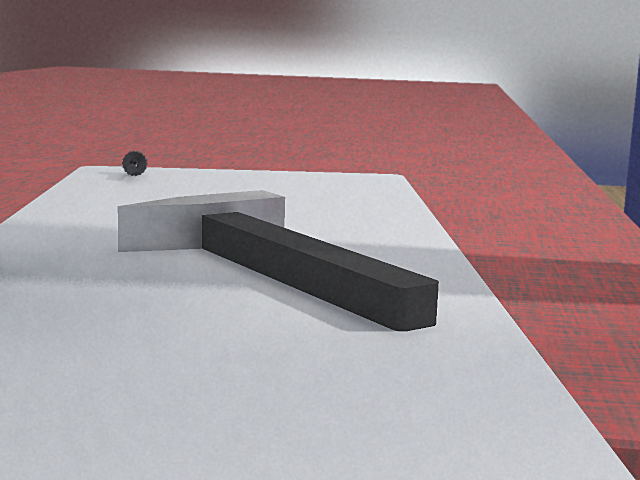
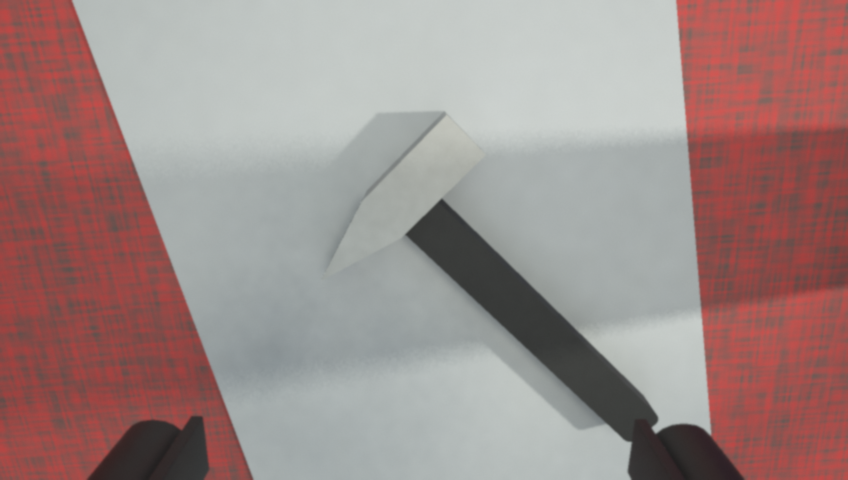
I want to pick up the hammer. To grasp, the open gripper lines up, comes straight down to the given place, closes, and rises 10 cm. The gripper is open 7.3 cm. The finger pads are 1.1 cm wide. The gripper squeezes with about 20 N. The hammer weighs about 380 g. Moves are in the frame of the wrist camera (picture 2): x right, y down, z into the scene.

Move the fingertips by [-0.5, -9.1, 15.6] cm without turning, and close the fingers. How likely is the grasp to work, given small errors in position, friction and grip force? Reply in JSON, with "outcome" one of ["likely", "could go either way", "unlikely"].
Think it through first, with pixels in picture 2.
Open fingertips: [331, 116] and [490, 118]
Their height above the table: 0.8 cm
Way in: clear.
The fingers overlap it by 1.7 cm from their tips.
They meet a corner or a slope.
That's too steep for friction to hold.
Answer: {"outcome": "unlikely"}

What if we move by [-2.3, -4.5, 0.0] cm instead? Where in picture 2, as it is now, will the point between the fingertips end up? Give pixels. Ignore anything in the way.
[285, 185]

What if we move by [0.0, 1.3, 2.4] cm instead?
[418, 462]
